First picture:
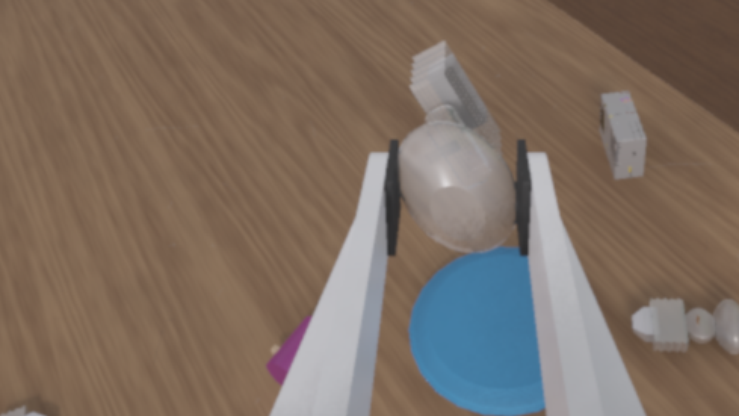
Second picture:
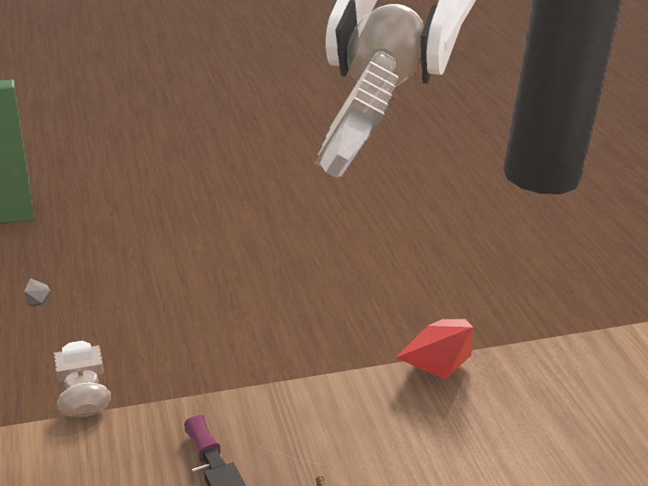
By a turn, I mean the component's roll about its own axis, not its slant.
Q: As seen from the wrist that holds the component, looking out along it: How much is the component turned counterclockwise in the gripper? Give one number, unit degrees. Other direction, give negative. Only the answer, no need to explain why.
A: 30
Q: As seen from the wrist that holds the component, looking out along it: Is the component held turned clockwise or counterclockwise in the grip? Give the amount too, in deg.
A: 30 degrees counterclockwise
